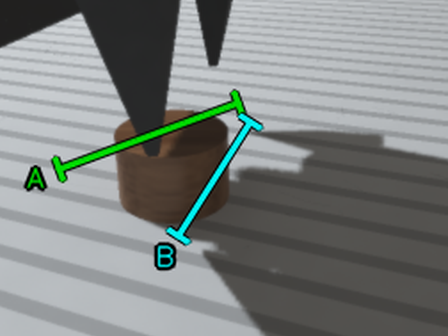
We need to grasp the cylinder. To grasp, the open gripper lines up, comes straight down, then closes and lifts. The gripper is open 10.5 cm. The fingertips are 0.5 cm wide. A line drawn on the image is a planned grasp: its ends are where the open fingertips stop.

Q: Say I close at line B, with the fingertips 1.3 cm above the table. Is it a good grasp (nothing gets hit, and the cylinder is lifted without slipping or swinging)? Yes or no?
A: No
